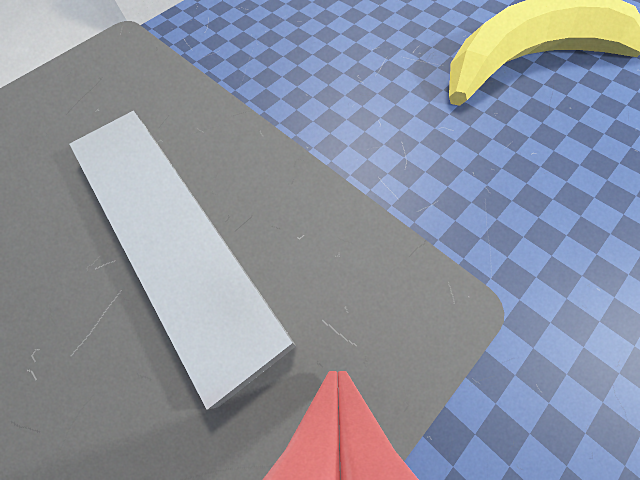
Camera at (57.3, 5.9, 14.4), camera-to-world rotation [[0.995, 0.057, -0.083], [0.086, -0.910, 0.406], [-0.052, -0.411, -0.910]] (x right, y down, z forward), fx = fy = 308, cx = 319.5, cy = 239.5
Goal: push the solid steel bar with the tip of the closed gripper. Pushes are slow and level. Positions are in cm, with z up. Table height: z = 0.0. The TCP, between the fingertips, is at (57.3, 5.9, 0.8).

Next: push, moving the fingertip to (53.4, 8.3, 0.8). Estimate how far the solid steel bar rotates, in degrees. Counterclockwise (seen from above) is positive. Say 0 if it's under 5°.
0

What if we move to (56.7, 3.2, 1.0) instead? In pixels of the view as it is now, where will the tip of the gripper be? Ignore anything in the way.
(315, 458)

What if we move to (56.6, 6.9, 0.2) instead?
(322, 353)

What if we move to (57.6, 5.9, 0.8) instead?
(344, 379)

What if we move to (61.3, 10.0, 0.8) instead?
(432, 287)
